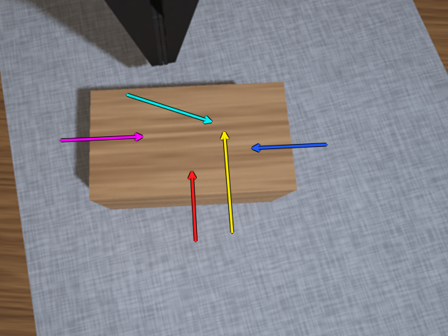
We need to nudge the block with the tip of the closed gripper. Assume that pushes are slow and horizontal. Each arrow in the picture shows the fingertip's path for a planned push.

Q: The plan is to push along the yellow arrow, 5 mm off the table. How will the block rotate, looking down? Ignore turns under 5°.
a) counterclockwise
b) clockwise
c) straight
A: a
